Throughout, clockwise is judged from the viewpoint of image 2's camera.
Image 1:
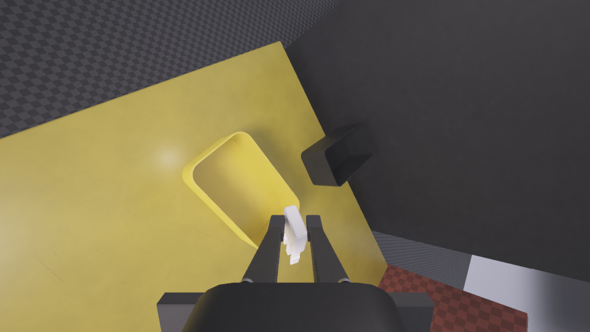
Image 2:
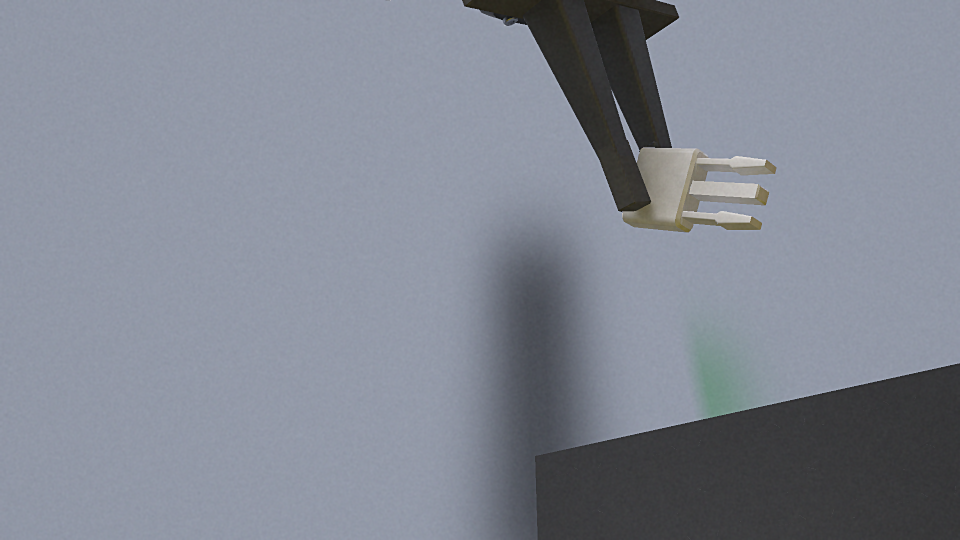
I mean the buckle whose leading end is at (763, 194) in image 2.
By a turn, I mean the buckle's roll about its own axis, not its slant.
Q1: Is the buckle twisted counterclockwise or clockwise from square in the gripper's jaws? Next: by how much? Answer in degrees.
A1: Clockwise, 20°
